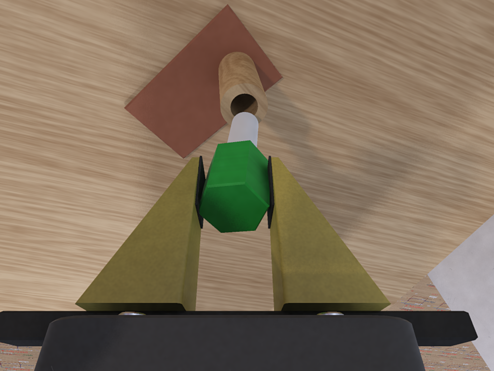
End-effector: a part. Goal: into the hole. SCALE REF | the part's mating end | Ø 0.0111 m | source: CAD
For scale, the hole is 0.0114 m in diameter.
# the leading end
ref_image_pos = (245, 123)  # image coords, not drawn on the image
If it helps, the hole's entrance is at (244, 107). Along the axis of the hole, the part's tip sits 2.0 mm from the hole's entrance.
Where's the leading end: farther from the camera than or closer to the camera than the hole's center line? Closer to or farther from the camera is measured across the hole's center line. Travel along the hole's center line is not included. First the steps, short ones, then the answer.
Leading end at (245, 123), hole at (244, 107)
Gap along the axis ≈ 2.0 mm
Pushed straight in, it lands at (244, 121)
Its miss has a component of 13.8 px farther from the camera
Scale that way ≈ 2.23 px/mm
Offset = 13.8 / 2.23 = 6.2 mm
Answer: Farther
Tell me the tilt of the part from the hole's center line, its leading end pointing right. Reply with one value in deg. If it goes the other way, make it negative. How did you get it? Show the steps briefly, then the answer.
Leading end at (245, 123)
50 mm back along its center line: (233, 200)
If it were straight, that would be at (259, 200)
The difference has a component of 25.7 px left
At about 3.44 px/mm, that's 25.7 / 3.44 = 7.5 mm
Its tail end leans asin(7.5 / 50) = 9° that way, so its leading end points right
Answer: 9
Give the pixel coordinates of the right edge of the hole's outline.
(257, 104)
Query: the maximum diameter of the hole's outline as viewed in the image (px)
28
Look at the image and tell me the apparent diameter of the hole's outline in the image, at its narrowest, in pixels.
26
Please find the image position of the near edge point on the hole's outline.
(241, 93)
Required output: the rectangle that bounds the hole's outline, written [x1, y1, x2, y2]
[230, 93, 257, 119]
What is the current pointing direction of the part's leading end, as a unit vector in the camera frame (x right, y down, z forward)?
[0.08, -0.61, 0.79]
